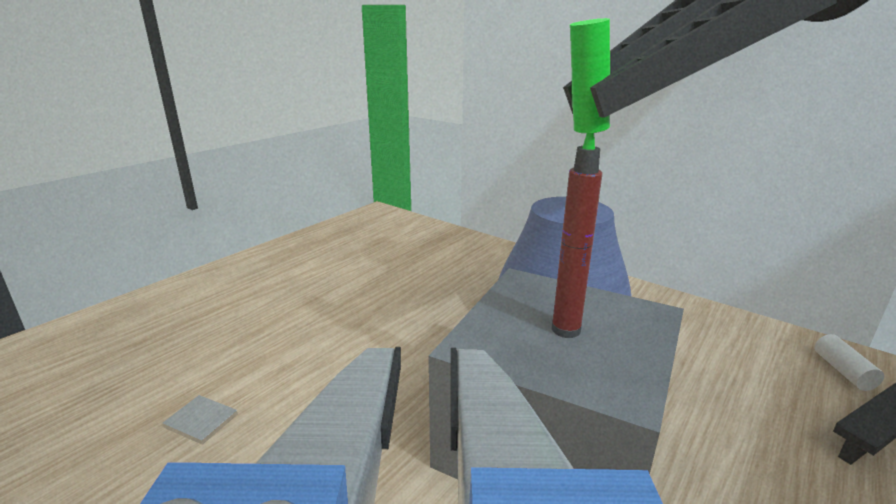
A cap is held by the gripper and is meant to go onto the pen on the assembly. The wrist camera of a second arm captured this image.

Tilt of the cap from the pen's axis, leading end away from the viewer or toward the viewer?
away
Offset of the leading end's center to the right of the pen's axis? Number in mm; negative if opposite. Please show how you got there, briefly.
Leading end at x=591, y=128, pen at x=590, y=132
Gap along the axis ≈ 1.7 mm
Pushed straight on, it lands at x=591, y=131
Its miss has a component of 0.6 px to the right
Scale that way ≈ 1.99 px/mm
Offset = 0.6 / 1.99 = 0.3 mm
=> 0.3
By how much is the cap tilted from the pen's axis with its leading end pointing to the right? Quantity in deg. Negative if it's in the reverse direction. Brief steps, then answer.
Leading end at x=591, y=128
50 mm back along its center line: x=589, y=24
If it were straight, that would be at x=604, y=23
The difference has a component of 15.0 px to the left
At about 2.17 px/mm, that's 15.0 / 2.17 = 6.9 mm
Its rear end leans asin(6.9 / 50) = 8° that way, so its leading end points to the right
=> 8
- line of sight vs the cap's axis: 74°
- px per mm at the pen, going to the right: 2.0
